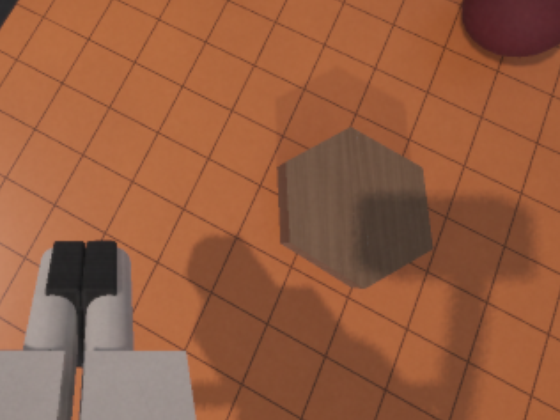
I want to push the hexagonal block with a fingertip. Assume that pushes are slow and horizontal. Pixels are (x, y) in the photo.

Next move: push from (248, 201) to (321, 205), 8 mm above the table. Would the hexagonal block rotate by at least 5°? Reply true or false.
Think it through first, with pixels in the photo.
In the photo, it goes mostly right.
The center of mass is at (350, 206).
The push's line passes through the center of mass.
Pushing right, through the center of mass, slides it with almost no turn.
Answer: false
